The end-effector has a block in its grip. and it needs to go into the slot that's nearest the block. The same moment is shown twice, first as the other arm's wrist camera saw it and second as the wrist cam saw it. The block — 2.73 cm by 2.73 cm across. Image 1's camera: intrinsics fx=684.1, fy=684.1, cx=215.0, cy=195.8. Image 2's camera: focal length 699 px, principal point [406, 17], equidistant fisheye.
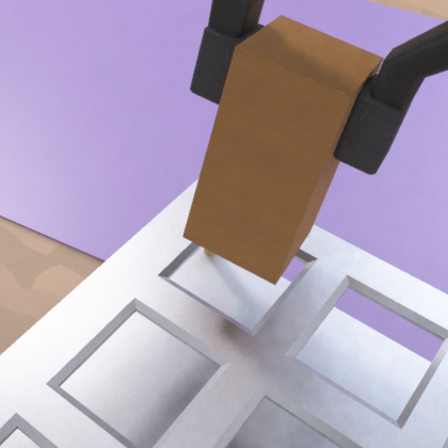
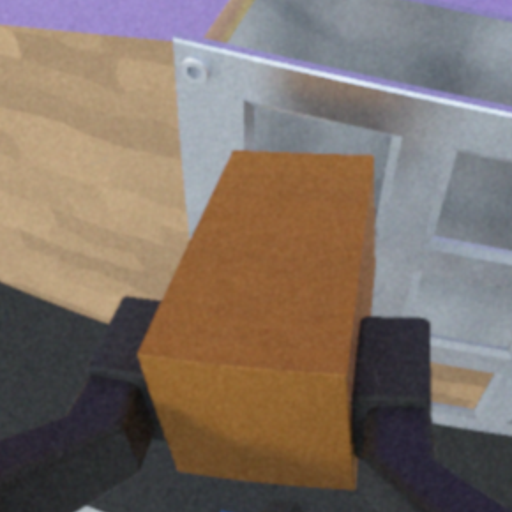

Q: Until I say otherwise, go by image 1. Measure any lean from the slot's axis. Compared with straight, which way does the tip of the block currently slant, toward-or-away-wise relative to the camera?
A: Toward the camera
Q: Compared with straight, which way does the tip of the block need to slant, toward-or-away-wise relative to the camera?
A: Away from the camera
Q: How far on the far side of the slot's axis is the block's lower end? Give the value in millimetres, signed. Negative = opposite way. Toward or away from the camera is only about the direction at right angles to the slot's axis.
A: 1.4
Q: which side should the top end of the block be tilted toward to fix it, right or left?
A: left
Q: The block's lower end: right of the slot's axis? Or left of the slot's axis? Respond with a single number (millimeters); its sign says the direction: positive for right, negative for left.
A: 2.2
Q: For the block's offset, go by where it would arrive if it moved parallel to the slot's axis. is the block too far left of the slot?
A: no
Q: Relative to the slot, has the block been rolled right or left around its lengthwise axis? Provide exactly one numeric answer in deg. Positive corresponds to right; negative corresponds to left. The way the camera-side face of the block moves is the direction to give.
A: 9
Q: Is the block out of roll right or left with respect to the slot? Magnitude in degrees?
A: Right, 9°
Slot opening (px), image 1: [238, 267]
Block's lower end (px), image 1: [248, 234]
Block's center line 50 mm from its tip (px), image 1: [305, 72]
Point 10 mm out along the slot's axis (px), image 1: [240, 244]
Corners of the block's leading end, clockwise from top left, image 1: [226, 190], [310, 232], [275, 285], [182, 237]
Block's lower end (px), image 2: [306, 210]
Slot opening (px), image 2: [316, 174]
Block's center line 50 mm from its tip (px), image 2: [258, 403]
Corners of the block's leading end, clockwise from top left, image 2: [233, 149], [374, 154], [375, 266], [247, 259]
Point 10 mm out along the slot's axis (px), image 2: [304, 208]
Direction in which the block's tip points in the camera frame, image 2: [0.02, -0.32, 0.95]
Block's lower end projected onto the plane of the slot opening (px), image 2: [321, 168]
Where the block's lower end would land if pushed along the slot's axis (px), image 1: [246, 263]
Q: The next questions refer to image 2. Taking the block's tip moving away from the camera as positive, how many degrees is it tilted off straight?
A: 15°
